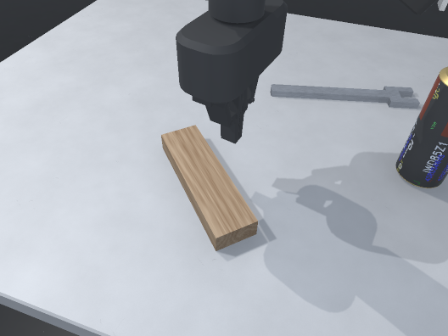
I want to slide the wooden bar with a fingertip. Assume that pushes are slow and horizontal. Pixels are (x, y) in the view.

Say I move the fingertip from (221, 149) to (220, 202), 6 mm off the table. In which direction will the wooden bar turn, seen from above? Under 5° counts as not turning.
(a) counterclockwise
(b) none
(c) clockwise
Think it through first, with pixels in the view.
In the view, it goes mostly down.
The center of mass is at (204, 180).
The push's line passes right of the center of mass.
Pushing down, right of the center of mass, turns it clockwise.
Answer: c
